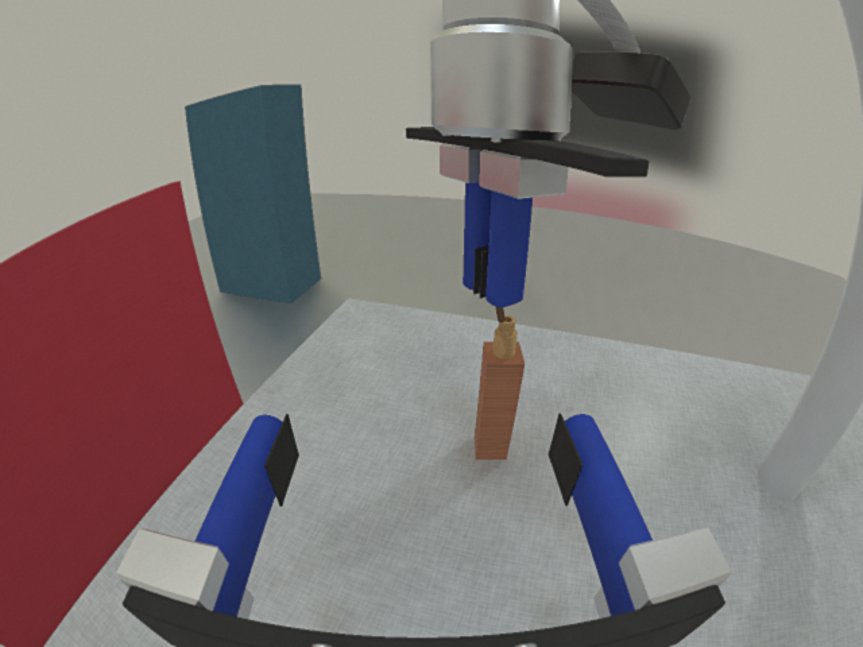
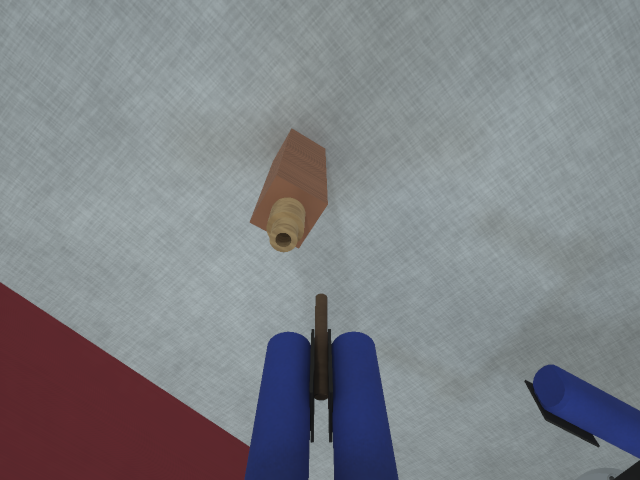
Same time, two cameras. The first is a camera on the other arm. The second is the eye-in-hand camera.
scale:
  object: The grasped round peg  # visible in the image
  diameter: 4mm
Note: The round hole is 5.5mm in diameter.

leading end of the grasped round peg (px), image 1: (501, 320)
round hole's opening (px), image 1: (507, 319)
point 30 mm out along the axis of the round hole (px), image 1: (512, 271)
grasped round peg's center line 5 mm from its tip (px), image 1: (500, 312)
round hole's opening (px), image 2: (283, 239)
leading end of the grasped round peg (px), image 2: (321, 296)
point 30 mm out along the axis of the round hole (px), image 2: (274, 288)
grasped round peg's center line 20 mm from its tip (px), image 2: (321, 349)
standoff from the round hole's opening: 10.9 mm
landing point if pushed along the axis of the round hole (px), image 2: (321, 279)
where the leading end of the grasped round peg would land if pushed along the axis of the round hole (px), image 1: (499, 338)

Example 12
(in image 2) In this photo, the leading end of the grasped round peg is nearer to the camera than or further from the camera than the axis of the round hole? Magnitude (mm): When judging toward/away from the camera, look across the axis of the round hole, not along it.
14.8 mm further

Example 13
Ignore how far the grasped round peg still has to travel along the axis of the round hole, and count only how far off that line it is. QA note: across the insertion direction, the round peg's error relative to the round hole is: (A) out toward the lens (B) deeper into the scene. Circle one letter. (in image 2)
B

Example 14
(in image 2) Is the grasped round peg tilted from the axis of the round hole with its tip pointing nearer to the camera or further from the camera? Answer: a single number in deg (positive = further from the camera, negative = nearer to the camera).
-16

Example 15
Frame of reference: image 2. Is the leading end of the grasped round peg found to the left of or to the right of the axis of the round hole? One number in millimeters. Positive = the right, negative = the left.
+14.4

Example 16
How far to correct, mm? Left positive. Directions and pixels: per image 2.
14.4 mm
